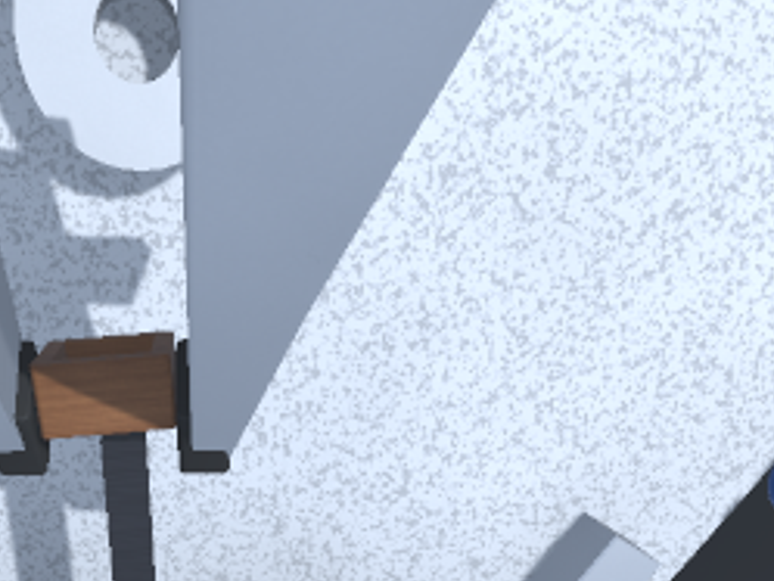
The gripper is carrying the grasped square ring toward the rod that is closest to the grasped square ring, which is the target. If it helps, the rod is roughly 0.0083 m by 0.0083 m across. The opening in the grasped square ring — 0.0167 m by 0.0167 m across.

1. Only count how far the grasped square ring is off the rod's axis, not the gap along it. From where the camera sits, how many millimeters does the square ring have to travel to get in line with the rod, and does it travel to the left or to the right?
1.3 mm, to the right

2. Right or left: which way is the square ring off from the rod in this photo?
It's off to the left.

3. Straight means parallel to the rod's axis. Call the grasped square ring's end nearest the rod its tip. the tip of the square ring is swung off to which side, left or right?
right
